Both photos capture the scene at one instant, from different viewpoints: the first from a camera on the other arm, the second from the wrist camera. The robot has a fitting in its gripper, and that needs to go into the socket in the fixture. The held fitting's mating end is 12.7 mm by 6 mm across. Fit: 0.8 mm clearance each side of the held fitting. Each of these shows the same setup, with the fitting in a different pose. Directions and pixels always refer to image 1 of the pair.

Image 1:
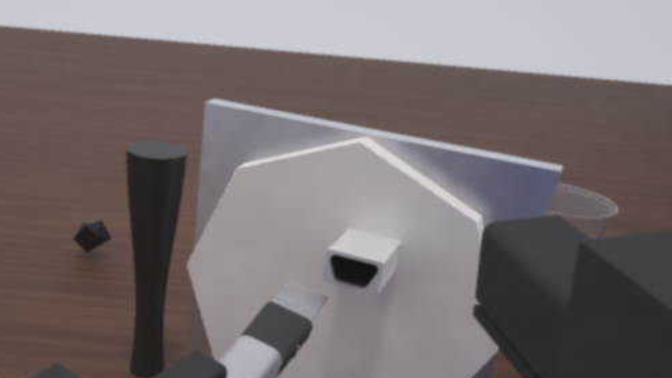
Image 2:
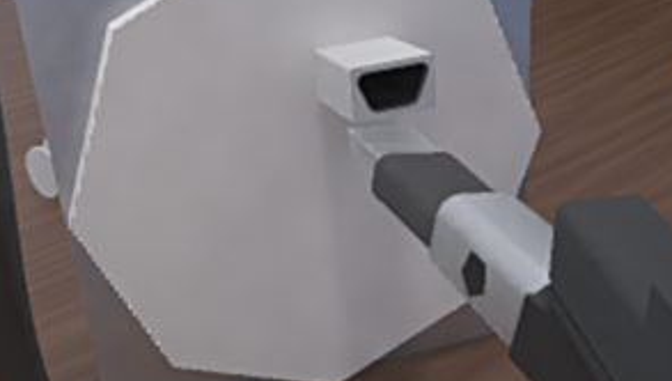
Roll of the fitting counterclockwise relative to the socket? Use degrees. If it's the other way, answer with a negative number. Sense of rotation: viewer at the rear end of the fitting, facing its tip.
-11
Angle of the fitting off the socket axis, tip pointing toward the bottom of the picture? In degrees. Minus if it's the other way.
-6
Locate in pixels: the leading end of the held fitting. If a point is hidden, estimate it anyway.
[306, 296]

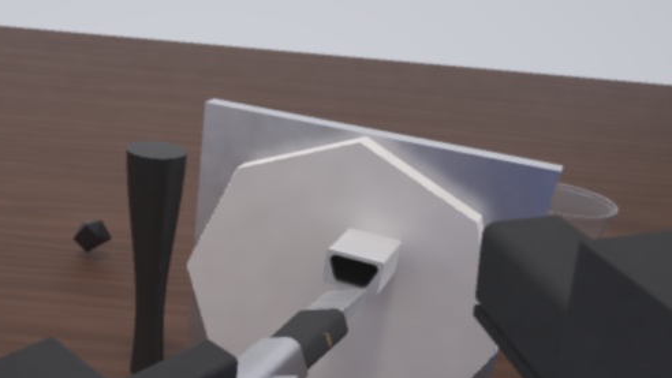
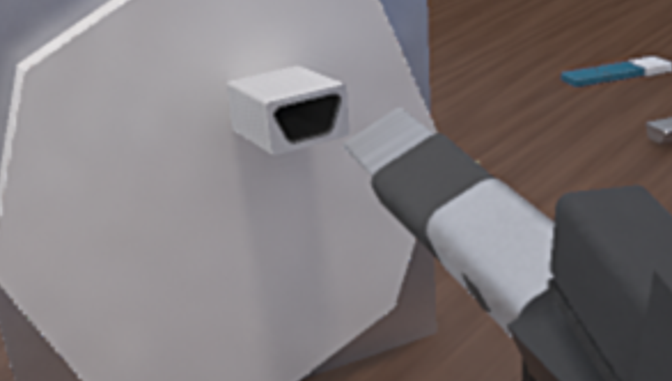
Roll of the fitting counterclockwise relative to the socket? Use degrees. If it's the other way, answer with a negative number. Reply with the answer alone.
24
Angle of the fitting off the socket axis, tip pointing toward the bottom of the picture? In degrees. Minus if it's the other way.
-5
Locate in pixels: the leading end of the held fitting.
[348, 299]

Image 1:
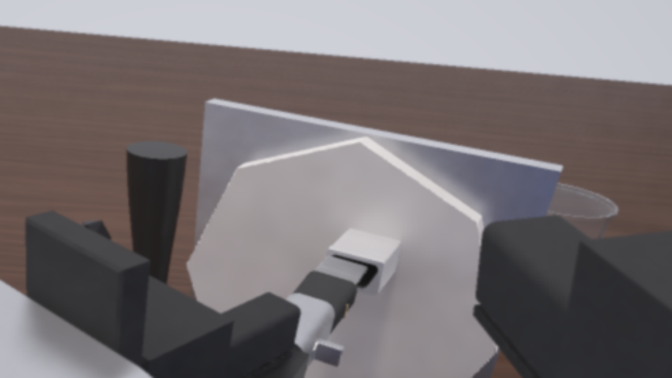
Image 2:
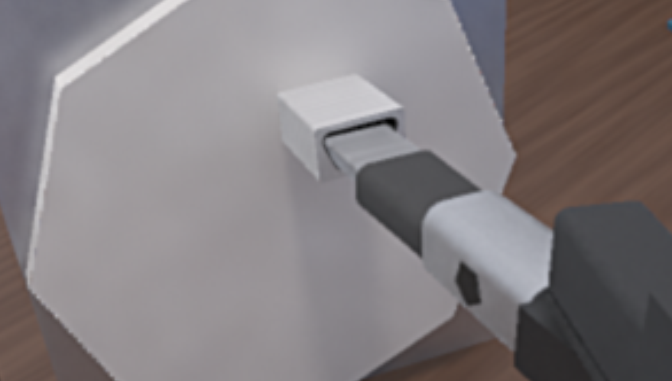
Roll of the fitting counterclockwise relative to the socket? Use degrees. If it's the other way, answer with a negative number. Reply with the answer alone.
-3
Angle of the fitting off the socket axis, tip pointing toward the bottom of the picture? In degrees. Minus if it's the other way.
0
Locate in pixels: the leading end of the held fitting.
[345, 269]

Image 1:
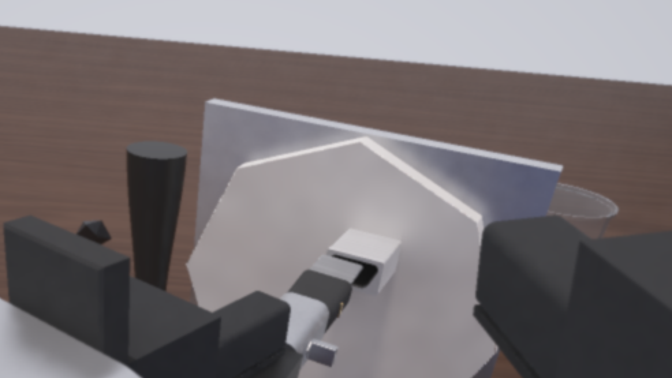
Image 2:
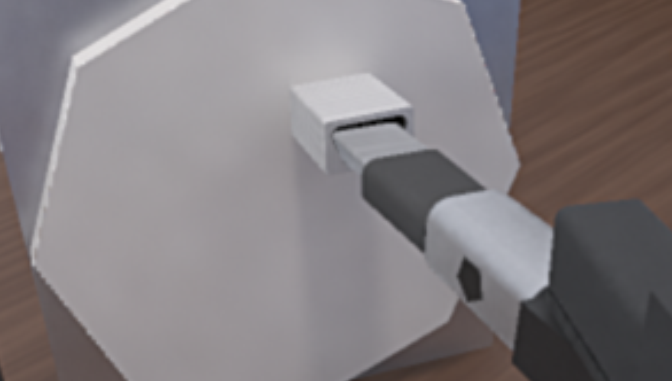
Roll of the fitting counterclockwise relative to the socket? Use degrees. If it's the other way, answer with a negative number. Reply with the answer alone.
-3
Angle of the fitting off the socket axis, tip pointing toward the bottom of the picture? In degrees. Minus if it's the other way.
0
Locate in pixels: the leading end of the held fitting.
[340, 268]

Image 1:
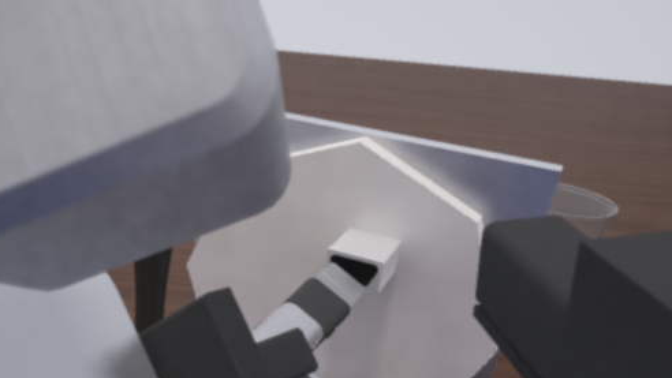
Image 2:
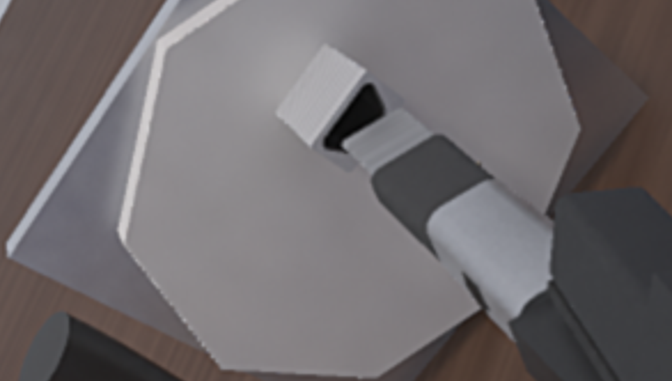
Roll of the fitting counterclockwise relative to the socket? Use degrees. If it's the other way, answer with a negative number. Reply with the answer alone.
-25
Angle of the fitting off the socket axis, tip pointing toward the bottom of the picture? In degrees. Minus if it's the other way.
0
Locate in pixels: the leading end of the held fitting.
[343, 282]

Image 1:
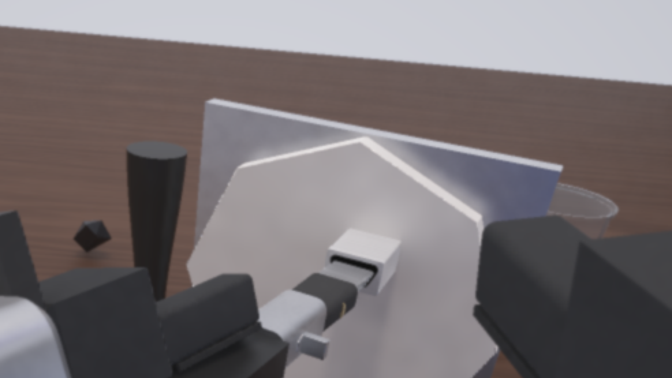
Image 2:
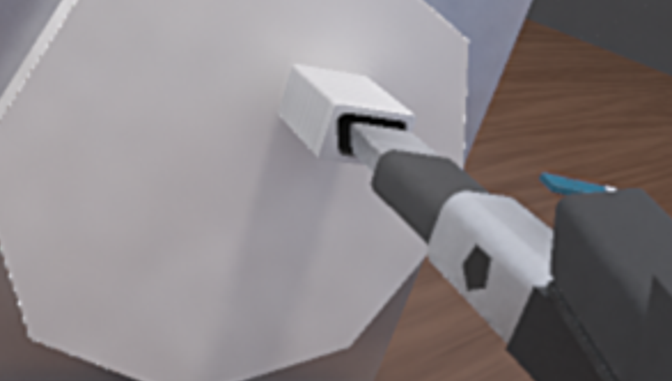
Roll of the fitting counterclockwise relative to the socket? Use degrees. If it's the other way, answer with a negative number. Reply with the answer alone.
1
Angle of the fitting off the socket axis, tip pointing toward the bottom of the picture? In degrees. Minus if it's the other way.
3
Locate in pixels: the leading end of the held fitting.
[352, 275]
